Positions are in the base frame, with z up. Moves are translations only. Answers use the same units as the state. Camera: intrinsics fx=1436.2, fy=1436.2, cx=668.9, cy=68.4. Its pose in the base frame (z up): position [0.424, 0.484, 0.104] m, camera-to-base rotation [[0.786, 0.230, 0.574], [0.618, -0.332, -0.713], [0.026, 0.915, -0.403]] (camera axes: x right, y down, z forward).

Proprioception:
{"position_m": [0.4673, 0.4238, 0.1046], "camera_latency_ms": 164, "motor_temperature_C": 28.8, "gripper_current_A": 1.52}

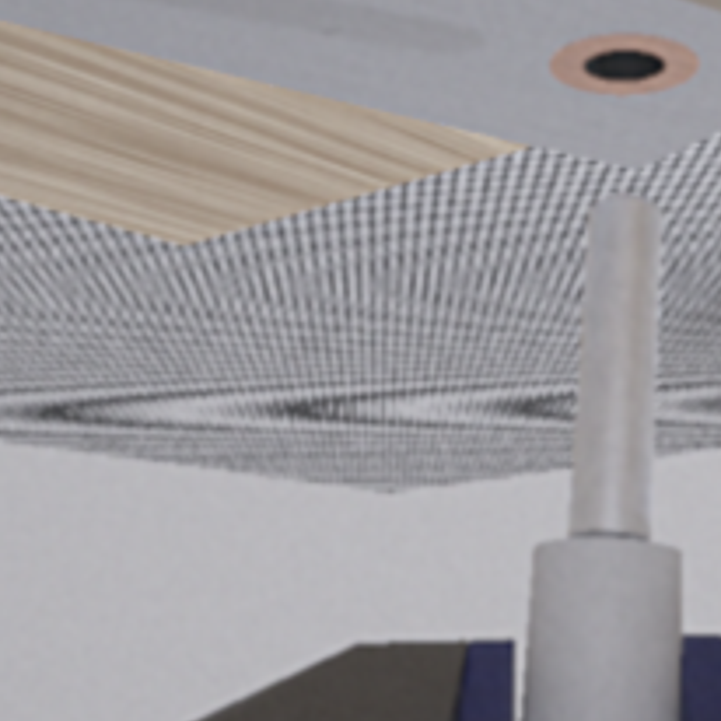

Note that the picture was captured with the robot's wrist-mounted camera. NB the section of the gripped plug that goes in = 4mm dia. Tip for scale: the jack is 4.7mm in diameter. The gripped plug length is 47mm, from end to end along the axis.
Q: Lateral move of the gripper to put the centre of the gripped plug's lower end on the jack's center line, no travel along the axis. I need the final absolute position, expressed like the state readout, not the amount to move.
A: [0.4670, 0.4243, 0.1046]
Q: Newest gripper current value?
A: 1.52 A
